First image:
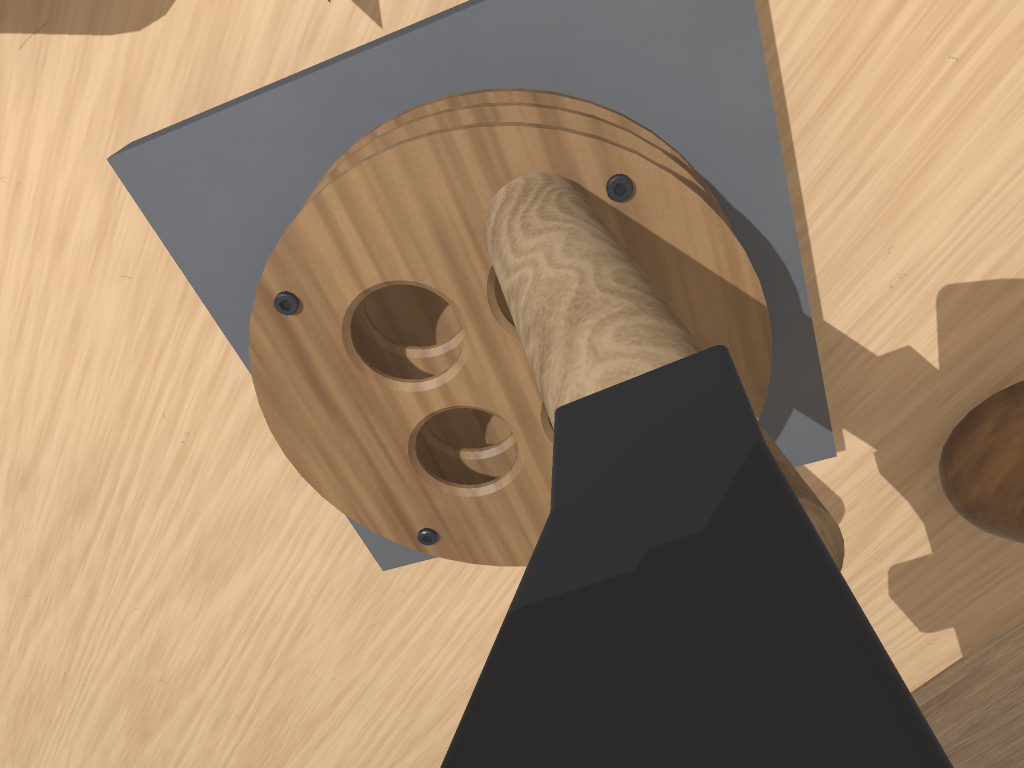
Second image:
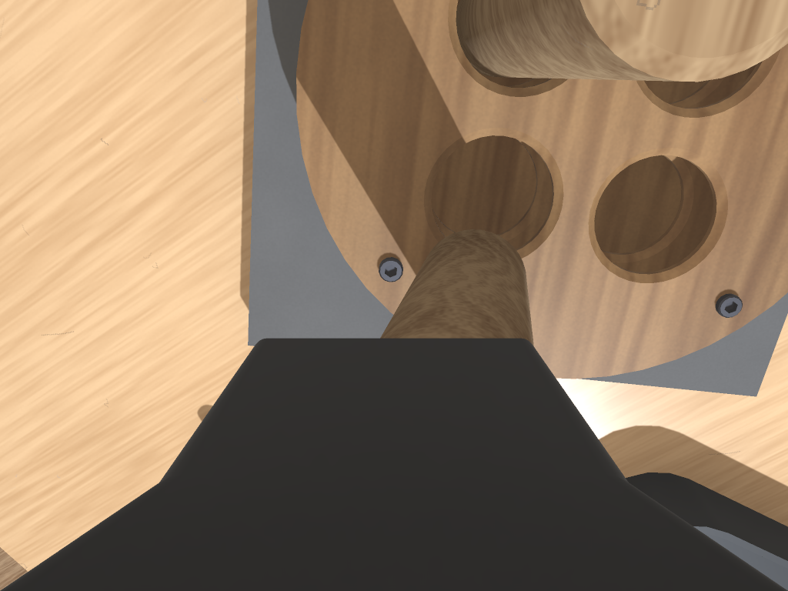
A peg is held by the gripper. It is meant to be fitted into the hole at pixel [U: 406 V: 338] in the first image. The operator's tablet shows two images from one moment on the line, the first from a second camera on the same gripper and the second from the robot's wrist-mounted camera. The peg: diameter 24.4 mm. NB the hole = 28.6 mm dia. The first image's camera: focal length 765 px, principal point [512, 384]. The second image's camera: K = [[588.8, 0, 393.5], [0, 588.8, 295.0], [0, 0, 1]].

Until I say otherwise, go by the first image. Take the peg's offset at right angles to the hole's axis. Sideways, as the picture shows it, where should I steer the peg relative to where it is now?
Further left
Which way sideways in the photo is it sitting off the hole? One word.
right
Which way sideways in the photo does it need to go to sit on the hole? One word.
left
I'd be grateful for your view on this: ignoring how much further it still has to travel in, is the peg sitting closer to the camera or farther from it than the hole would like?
closer
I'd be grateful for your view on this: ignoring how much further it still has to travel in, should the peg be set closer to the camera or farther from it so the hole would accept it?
farther
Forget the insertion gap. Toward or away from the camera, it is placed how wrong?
Too much toward the camera
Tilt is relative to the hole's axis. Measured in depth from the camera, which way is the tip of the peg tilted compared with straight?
Away from the camera
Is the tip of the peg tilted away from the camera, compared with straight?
Yes
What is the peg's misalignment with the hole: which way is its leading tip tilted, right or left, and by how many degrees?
Left, 11 degrees
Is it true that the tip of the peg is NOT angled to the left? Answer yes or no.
no
